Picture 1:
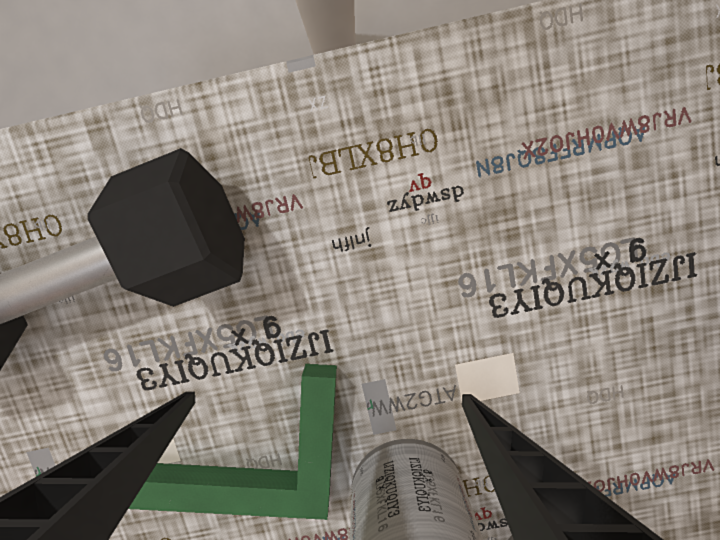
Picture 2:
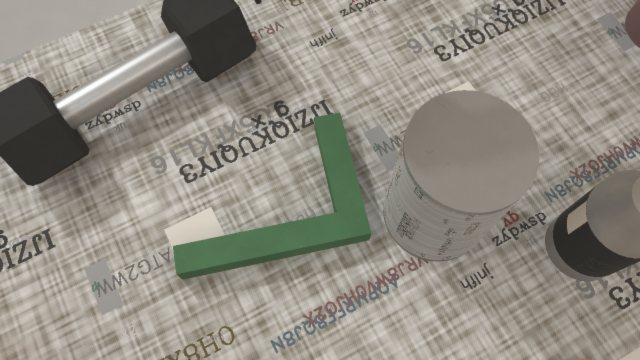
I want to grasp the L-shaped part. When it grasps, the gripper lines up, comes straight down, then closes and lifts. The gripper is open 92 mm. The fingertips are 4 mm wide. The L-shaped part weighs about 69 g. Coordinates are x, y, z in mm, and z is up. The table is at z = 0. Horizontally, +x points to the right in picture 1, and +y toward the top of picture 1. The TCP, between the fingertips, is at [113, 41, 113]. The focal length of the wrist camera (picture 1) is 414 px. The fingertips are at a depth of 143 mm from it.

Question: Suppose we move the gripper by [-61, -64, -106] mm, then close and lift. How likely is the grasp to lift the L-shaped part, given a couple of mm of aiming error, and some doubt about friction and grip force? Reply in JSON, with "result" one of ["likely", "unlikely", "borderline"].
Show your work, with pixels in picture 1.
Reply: Open fingertips: [172, 408] and [319, 409]
Their height above the table: 7 mm
Way in: a finger hits the L-shaped part at [322, 415].
Answer: {"result": "unlikely"}

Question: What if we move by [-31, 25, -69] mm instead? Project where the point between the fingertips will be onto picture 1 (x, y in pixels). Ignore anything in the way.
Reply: [275, 283]

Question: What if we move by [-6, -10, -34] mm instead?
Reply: [321, 380]
